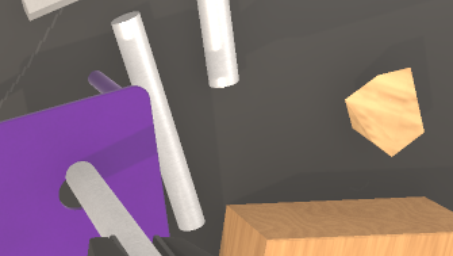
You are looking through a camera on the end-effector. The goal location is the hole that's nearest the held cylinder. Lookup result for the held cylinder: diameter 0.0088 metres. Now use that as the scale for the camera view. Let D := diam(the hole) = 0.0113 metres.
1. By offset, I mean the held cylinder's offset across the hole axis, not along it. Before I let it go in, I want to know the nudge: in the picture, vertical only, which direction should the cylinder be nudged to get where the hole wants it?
Down
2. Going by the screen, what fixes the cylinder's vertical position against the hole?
Bring it lower
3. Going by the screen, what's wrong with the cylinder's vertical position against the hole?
It's high
